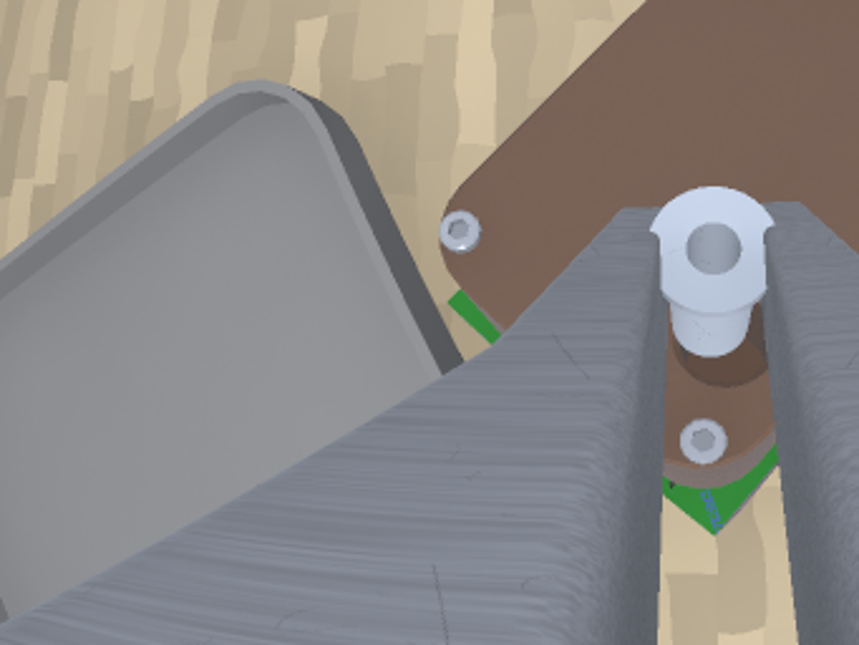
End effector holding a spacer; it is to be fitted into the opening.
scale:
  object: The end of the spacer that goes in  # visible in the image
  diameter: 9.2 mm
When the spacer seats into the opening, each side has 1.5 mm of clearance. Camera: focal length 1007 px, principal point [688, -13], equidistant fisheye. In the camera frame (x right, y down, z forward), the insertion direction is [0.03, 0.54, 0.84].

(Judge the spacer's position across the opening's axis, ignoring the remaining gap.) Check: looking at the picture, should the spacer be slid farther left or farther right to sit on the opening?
Farther right
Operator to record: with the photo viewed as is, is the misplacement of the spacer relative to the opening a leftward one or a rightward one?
Leftward
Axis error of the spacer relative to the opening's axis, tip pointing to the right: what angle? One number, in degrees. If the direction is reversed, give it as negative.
-1
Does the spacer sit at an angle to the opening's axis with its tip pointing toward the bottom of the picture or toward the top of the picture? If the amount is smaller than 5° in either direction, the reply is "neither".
neither
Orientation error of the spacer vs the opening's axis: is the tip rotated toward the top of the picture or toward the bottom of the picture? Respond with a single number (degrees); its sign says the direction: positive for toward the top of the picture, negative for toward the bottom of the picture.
+1
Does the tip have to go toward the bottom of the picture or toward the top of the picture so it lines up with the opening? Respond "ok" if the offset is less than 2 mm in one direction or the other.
ok
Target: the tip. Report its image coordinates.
[710, 319]
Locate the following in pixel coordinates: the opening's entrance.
[725, 334]
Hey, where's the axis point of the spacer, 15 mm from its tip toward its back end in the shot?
[711, 287]
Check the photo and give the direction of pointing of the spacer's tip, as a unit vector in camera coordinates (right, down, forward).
[0.01, 0.53, 0.85]
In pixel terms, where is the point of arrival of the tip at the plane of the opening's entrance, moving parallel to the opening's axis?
[711, 334]
